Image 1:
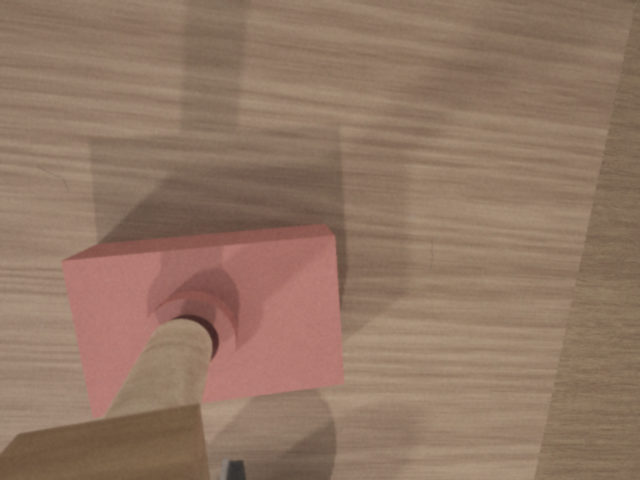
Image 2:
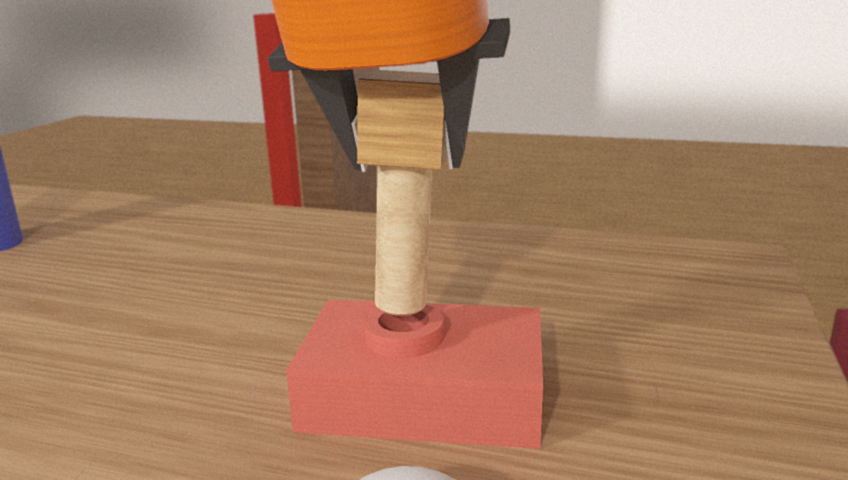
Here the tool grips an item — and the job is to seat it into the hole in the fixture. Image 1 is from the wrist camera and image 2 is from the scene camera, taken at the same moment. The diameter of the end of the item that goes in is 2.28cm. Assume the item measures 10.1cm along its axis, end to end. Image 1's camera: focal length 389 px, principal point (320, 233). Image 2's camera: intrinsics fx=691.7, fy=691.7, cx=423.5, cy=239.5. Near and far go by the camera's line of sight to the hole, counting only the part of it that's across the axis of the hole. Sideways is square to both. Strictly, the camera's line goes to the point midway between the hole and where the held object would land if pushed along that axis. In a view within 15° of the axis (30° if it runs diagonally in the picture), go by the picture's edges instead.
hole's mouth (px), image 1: (188, 342)
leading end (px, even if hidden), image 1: (181, 346)
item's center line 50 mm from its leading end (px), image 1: (147, 433)
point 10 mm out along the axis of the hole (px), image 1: (183, 354)
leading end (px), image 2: (400, 305)
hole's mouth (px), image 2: (403, 319)
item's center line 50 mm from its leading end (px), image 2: (404, 199)
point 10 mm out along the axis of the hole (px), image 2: (402, 299)
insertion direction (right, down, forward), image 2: [0.02, 0.93, 0.36]
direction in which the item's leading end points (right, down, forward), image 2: [-0.04, 0.94, 0.34]
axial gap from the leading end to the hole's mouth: 6 mm
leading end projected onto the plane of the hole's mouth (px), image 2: (400, 318)
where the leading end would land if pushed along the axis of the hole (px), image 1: (184, 339)

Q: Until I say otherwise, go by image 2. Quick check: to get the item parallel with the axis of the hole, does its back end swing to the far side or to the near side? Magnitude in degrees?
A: near side, 1°

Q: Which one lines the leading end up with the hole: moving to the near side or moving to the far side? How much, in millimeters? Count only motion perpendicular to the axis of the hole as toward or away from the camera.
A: near side, 2 mm

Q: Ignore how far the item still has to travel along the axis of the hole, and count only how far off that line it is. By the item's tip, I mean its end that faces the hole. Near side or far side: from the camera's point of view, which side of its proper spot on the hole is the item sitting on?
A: Far side

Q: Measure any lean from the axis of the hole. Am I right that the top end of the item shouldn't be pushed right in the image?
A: Yes

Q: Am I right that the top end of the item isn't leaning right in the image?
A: No

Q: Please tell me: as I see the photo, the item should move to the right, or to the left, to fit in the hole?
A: To the right

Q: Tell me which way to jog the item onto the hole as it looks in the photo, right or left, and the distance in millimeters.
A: Right, 1 millimeter

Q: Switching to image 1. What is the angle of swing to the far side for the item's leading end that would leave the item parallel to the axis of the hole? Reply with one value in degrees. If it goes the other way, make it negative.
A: -3
